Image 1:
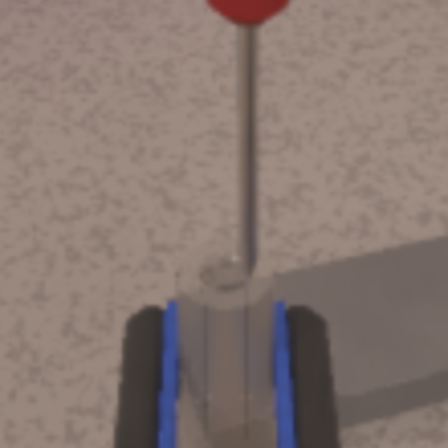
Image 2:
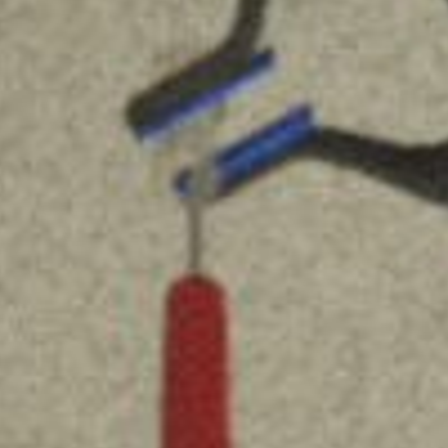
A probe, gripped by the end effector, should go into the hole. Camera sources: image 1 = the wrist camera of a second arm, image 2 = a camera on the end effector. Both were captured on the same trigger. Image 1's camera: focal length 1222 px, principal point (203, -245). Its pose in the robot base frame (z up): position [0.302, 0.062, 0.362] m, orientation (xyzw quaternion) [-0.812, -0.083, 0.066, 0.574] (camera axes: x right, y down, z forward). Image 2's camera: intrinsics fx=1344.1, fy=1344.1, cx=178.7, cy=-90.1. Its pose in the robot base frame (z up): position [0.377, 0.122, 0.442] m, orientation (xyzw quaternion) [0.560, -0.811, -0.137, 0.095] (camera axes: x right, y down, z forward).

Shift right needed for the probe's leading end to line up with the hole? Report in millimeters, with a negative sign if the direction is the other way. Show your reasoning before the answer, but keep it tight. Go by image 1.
Tip at (248, 282), hole at (225, 272)
Gap along the axis ≈ 1.5 mm
Pushed straight in, it lands at (248, 295)
Its miss has a component of 22.9 px right
Scale that way ≈ 10.28 px/mm
Offset = 22.9 / 10.28 = 2.2 mm
=> -2.2
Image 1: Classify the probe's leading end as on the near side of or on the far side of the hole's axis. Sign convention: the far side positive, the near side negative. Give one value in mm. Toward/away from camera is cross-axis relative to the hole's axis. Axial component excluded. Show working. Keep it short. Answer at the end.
Image 1: tip at (248, 282), hole at (225, 272)
Image 2: tip at (195, 166), hole at (184, 182)
Let g be the gap along the axis, d the offset away from image 1's camera, and s the offset to the right in image 1
s ≈ 2.2 mm
In image 1 it looks -1.0 mm out along the axis: 0.75 g + 0.66 d - 0.01 s = -1.0
In image 2 it looks 1.4 mm across the axis (right is positive): -0.85 d - 0.53 s = 1.4
Solving: g = 1.4 mm, d = -3.0 mm
=> -3.0
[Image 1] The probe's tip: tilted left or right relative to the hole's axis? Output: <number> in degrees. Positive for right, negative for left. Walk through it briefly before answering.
Tip at (248, 282)
20 mm back along its center line: (247, 103)
If it were straight, that would be at (247, 103)
The difference has a component of 0.3 px right
At about 11.05 px/mm, that's 0.3 / 11.05 = 0.0 mm
Its rear end leans asin(0.0 / 20) = 0° that way
=> 0
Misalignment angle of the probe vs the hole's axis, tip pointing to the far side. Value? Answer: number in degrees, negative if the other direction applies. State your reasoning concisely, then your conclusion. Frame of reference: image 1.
If it were straight, the probe would be seen about 48° from end-on
It's seen about 48° from end-on
Its rear end leans 48 - 48 = 0°
=> 0
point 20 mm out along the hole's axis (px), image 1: (223, 97)
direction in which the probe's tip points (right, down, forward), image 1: [0.01, 0.95, 0.32]
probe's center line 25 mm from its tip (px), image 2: (195, 270)
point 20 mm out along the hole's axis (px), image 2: (183, 264)
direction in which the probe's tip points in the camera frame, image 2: [0.01, -0.34, 0.94]
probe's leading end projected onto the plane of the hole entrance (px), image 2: (195, 160)
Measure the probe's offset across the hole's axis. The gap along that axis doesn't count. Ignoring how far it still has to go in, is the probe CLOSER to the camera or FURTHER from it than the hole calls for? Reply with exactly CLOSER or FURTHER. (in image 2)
CLOSER
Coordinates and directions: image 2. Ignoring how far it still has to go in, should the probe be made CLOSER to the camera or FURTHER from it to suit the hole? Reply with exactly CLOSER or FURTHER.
FURTHER
